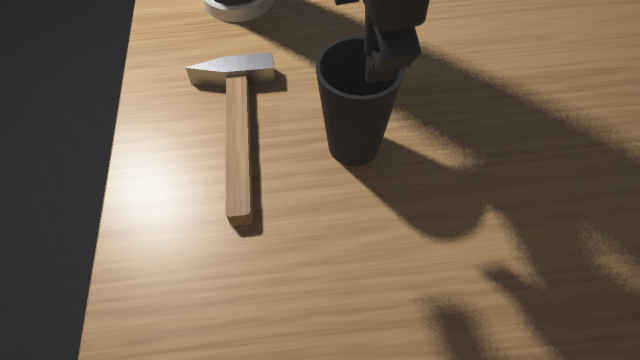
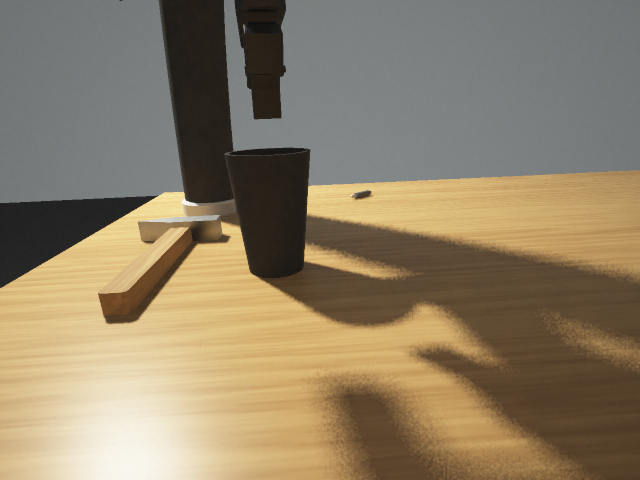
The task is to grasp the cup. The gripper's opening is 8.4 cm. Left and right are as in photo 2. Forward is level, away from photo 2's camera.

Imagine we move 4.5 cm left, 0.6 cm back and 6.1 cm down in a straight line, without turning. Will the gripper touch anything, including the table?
No
